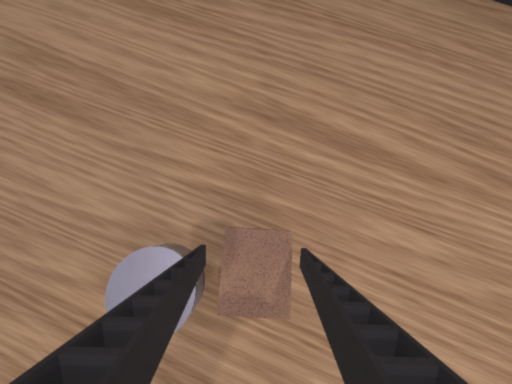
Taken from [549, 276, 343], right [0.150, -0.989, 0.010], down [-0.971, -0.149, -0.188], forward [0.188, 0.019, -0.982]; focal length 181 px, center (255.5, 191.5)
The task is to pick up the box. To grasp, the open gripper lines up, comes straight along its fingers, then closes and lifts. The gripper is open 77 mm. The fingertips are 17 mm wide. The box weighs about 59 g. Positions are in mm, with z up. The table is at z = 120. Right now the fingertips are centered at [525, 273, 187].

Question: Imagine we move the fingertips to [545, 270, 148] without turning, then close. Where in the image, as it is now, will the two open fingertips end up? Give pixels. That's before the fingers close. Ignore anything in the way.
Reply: [222, 230] and [295, 232]

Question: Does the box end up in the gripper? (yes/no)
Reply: yes

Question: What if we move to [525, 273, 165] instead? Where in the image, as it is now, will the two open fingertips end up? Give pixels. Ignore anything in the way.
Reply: [212, 250] and [294, 253]

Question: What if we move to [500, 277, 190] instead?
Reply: [193, 288] and [291, 291]
